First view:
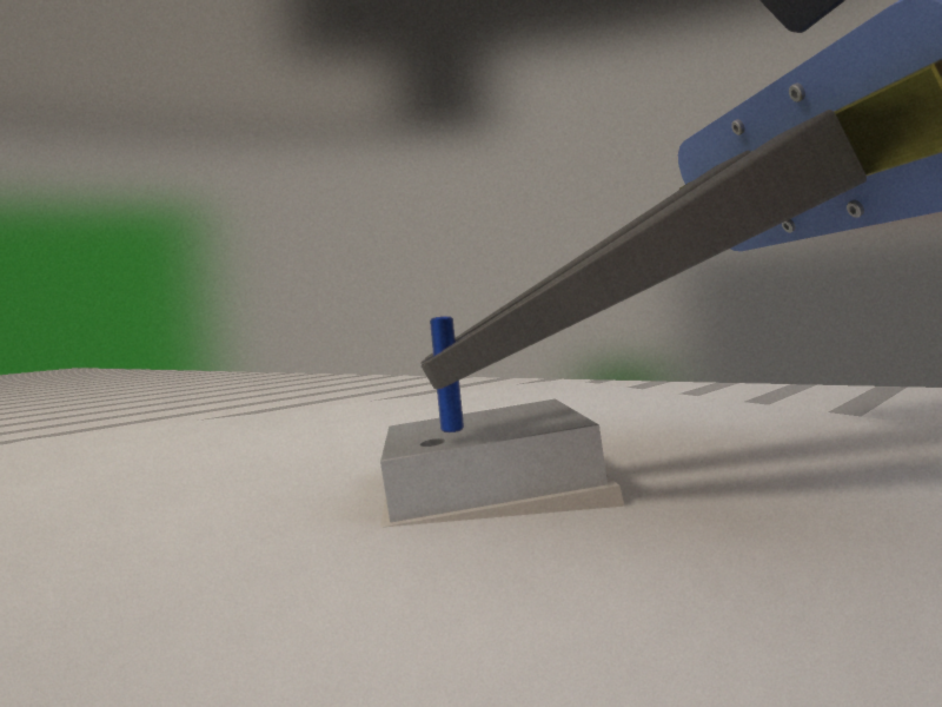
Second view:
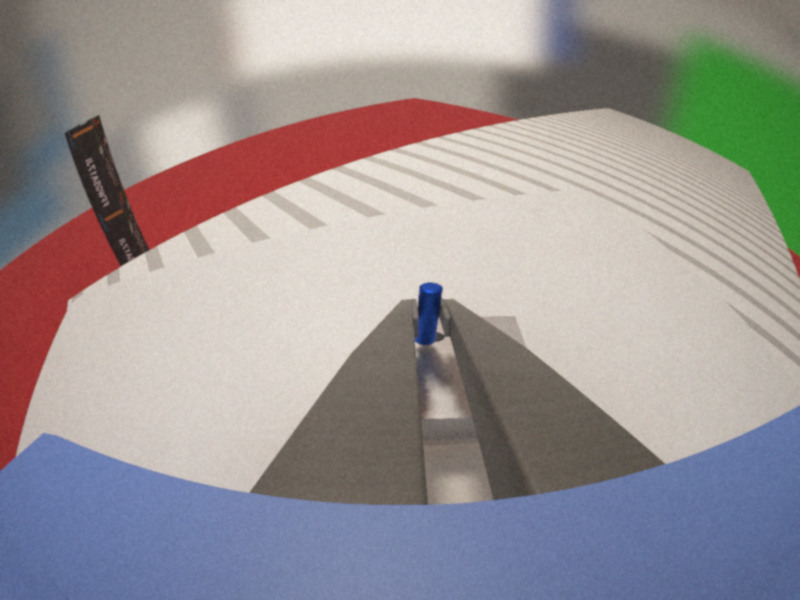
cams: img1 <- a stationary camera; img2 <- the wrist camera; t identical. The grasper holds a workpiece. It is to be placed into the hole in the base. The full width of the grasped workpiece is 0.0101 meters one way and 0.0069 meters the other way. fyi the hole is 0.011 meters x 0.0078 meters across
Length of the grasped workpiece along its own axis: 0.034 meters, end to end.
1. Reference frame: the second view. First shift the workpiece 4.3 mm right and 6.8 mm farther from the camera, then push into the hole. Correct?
No. Tilt the workpiece's tail end 3° left and 3° farther from the camera, pivoting on its tip. Then make that move, and guide it straight in.
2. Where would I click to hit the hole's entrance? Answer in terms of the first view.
[432, 442]
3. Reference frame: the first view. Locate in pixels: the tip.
[452, 430]
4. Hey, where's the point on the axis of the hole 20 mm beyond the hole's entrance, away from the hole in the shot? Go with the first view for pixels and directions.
[422, 377]
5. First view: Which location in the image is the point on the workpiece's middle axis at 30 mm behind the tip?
[442, 329]
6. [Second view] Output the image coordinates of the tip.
[424, 341]
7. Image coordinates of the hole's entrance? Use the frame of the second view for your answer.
[433, 336]
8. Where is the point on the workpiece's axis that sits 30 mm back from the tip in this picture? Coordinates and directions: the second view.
[430, 292]
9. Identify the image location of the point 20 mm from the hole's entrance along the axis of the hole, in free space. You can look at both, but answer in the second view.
[435, 305]
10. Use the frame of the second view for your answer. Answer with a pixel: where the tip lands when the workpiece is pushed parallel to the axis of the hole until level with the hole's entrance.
[424, 346]
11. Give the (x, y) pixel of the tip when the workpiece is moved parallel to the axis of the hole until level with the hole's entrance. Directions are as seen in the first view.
[454, 442]
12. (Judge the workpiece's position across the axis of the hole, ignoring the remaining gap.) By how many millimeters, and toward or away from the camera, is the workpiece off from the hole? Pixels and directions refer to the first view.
4.9 mm toward the camera.
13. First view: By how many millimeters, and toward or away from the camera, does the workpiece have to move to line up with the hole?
4.9 mm away from the camera.
